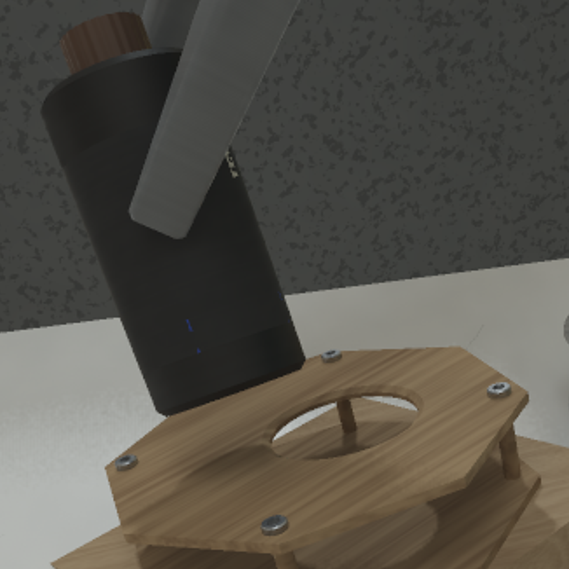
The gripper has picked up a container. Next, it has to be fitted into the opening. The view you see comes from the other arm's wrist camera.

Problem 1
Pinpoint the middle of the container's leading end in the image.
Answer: (234, 392)
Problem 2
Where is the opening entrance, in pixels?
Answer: (342, 420)
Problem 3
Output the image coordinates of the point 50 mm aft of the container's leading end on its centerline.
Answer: (165, 208)
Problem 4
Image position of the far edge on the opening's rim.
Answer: (332, 394)
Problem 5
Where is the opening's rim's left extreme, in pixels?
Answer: (268, 440)
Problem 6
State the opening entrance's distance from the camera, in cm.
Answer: 29.9 cm
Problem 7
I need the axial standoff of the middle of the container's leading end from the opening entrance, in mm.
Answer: 19 mm
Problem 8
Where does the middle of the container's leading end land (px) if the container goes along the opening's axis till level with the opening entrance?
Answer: (253, 456)
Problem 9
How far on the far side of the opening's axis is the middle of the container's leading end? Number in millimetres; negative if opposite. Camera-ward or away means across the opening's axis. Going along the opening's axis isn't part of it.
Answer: -8
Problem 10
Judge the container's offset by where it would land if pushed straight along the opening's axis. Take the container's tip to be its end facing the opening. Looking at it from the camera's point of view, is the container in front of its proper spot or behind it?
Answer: front
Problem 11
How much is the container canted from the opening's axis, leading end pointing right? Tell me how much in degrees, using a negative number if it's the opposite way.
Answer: 4
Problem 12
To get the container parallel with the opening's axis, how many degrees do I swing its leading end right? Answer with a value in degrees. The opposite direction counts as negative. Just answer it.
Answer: -4
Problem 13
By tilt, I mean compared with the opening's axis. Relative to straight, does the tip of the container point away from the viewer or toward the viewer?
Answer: toward
